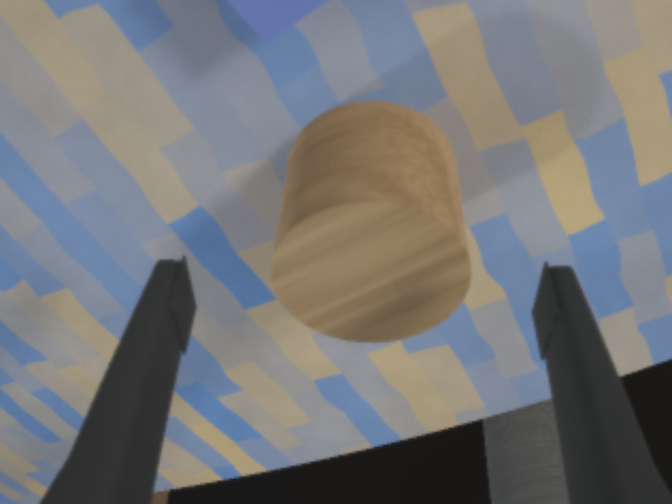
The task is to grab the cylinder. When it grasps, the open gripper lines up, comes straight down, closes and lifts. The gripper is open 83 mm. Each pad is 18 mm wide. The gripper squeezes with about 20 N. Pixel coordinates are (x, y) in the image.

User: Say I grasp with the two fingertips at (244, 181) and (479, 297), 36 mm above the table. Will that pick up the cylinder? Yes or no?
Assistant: Yes
